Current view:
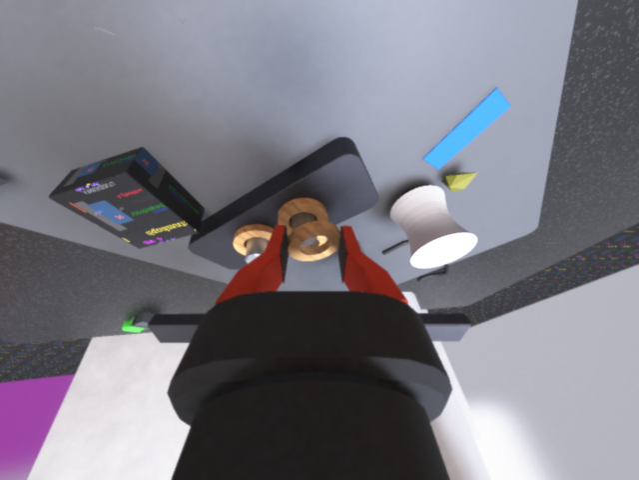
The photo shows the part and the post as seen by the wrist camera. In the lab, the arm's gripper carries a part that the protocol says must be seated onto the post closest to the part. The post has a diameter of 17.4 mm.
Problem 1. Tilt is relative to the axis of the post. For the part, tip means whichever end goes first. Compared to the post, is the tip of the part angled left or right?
Left.
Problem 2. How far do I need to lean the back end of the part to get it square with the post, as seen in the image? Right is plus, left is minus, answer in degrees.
-6°
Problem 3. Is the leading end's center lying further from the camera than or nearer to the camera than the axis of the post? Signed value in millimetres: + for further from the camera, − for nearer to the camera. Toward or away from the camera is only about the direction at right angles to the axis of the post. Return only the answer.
-2
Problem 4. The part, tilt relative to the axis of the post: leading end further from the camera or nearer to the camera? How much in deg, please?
Nearer, 1°
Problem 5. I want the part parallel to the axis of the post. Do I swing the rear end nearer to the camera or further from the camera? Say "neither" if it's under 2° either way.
neither
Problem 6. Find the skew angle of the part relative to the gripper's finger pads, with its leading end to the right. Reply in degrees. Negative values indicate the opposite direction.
-13
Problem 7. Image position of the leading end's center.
(313, 238)
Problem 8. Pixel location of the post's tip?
(305, 238)
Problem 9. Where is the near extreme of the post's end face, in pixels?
(304, 232)
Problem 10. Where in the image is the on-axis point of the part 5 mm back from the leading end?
(315, 244)
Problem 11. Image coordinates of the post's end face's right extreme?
(316, 237)
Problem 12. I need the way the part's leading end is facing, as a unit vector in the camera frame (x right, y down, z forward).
[-0.23, -0.79, 0.57]
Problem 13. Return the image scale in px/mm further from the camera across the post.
0.9
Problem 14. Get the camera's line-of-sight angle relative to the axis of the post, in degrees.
54°
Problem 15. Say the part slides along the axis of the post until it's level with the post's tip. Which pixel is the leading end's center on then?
(313, 236)
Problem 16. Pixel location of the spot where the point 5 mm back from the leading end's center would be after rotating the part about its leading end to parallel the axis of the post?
(314, 244)
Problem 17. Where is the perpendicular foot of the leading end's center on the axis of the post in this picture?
(305, 241)
